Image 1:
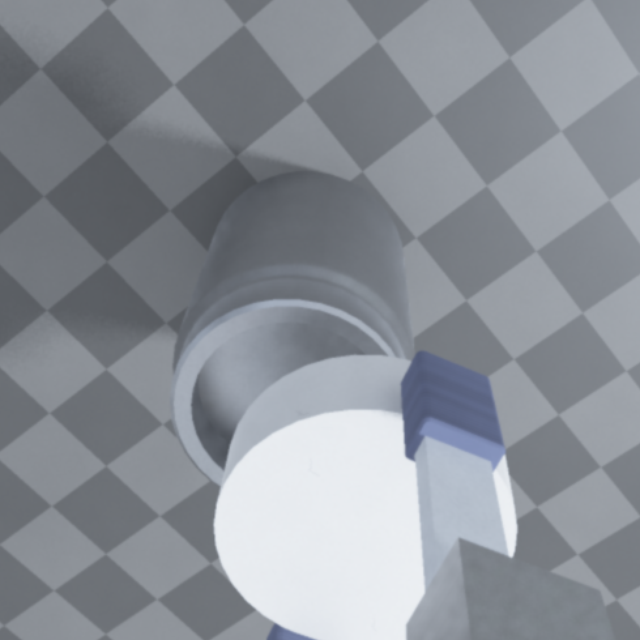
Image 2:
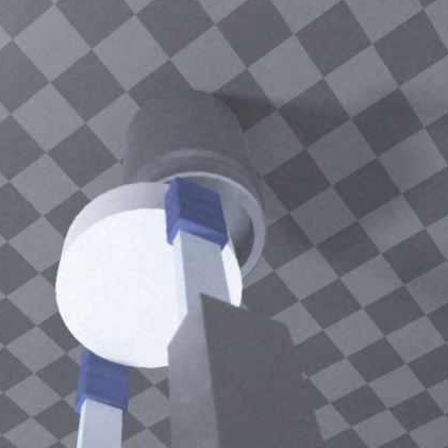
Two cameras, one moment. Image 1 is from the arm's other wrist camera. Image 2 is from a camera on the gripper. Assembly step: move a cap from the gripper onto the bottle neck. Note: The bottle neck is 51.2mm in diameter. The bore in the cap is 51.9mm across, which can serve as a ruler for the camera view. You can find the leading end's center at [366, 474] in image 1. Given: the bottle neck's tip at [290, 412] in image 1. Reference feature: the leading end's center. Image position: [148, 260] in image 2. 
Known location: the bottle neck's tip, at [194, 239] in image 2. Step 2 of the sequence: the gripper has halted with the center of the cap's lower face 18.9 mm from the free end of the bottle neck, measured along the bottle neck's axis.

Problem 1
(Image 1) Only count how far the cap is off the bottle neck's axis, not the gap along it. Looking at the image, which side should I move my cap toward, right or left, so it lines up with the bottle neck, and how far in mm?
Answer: Left, 16.2 mm

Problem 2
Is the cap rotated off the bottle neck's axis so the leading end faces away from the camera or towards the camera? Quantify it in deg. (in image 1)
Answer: towards, 3°

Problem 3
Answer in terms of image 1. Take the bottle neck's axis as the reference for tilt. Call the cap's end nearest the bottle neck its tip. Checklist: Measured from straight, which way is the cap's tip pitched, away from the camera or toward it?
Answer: The tip is pitched 3° toward the camera.

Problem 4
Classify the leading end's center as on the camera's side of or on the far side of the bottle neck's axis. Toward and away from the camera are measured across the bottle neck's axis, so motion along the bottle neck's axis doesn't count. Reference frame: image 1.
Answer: far side

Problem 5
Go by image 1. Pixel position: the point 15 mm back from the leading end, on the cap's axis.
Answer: [365, 522]

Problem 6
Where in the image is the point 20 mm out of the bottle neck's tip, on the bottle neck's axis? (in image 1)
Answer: [284, 463]

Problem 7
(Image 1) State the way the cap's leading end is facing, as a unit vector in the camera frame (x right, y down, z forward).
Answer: [0.01, -0.51, 0.86]

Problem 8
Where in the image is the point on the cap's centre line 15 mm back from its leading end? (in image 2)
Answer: [148, 285]

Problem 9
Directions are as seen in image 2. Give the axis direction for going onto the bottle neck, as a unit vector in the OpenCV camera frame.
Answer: [0.01, -0.45, 0.89]

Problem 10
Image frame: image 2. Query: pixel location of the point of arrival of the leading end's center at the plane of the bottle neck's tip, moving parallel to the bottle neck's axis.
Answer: [148, 230]

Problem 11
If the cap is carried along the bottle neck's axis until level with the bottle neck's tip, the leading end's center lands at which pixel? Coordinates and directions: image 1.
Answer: [366, 426]
